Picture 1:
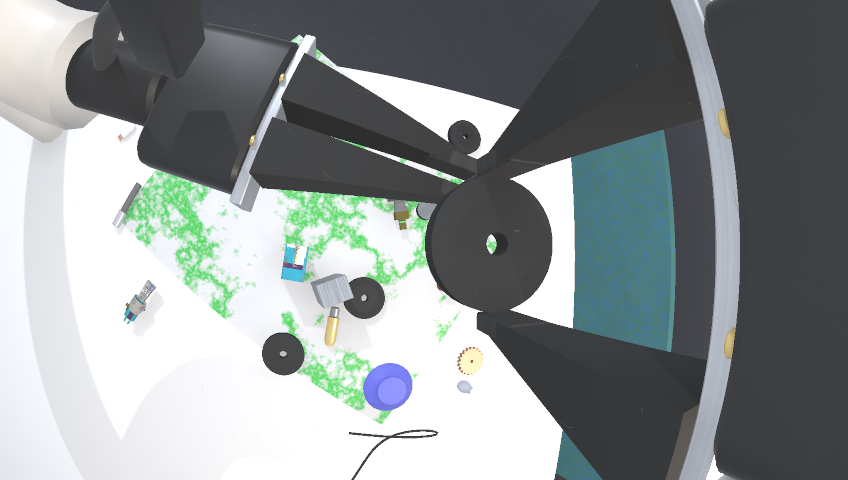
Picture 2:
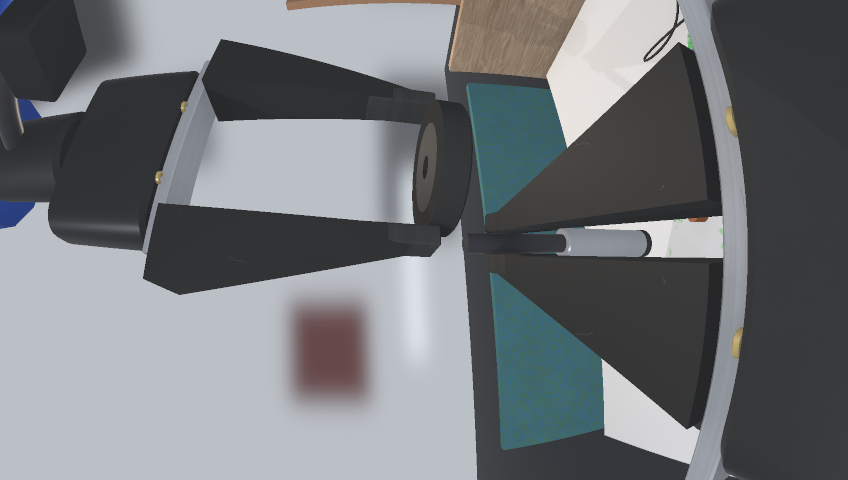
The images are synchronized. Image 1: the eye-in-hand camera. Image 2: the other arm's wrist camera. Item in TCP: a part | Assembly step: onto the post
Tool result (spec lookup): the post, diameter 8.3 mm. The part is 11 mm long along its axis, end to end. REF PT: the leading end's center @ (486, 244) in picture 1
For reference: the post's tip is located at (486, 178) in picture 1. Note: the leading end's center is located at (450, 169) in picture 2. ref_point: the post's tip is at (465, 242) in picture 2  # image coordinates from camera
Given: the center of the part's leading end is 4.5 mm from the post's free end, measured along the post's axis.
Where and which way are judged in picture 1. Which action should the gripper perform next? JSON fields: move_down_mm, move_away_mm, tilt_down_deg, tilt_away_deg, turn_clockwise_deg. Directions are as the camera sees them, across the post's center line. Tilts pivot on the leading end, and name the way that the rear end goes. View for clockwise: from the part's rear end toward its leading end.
{"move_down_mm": -28.4, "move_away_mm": 13.5, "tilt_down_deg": -2, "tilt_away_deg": 2, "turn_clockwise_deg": 0}
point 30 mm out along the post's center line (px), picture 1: (520, 161)
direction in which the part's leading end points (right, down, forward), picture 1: [-0.26, 0.03, 0.97]
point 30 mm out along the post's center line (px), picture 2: (390, 242)
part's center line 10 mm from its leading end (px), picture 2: (426, 167)
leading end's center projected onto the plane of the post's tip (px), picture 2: (460, 170)
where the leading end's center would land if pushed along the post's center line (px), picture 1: (482, 244)
